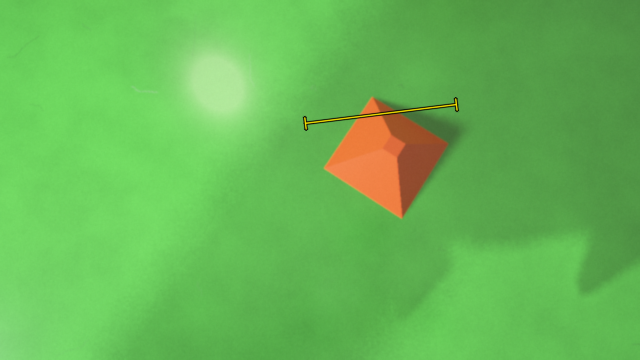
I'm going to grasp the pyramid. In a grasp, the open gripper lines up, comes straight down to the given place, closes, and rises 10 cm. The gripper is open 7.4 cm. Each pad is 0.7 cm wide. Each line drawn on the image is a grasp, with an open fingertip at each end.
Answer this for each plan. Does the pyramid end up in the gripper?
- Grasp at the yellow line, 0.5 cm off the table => No.
